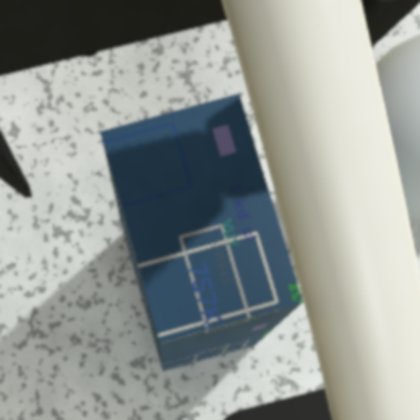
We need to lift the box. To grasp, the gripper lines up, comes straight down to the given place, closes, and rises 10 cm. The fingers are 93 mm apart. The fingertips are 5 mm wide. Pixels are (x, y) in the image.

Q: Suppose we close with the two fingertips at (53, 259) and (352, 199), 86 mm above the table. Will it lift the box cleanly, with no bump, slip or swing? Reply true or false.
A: true
